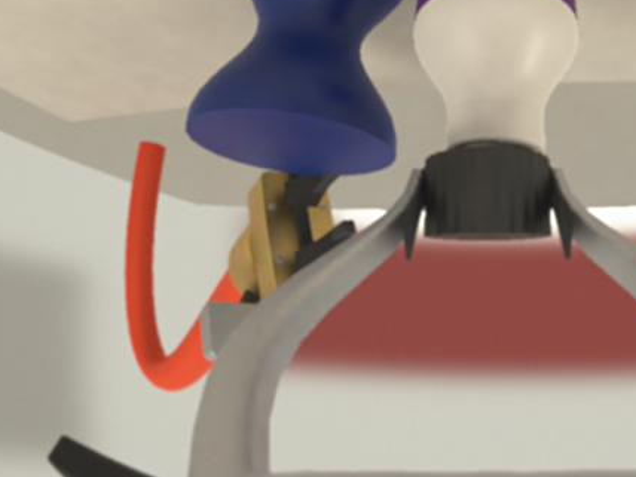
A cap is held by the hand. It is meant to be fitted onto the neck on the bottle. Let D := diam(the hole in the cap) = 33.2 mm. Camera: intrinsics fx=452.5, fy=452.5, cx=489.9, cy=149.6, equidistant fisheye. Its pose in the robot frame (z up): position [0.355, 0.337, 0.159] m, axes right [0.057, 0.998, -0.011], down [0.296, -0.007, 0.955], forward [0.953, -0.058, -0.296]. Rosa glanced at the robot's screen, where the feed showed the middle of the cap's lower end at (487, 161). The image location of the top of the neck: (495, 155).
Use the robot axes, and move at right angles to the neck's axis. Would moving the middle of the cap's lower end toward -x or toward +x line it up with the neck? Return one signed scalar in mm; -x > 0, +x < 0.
-7.3

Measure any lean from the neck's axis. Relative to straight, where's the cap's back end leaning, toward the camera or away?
It's leaning away from the camera.

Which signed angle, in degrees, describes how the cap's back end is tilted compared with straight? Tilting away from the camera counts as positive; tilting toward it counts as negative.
+2.7°

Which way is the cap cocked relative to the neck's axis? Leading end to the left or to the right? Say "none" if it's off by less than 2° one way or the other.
none

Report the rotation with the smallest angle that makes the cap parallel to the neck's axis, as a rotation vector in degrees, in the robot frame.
[1, -3, 0]

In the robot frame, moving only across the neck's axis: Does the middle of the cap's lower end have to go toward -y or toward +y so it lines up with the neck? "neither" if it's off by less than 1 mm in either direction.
+y

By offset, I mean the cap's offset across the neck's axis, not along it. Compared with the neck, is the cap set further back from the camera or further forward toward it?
Further forward

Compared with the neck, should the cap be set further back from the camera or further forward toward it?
Further back

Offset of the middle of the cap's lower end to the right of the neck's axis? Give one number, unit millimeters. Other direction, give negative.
-2.5

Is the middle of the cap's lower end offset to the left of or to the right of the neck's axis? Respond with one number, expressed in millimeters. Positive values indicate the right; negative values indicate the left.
-2.5

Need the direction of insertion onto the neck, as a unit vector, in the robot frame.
[0.00, 0.00, -1.00]
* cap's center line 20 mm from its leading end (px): (487, 227)
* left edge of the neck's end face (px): (448, 154)
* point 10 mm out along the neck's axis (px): (494, 185)
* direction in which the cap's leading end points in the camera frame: [-0.01, -0.97, 0.25]
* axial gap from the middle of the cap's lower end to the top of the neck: 4.4 mm
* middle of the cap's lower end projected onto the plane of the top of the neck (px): (487, 148)
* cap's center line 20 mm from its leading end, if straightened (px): (486, 226)
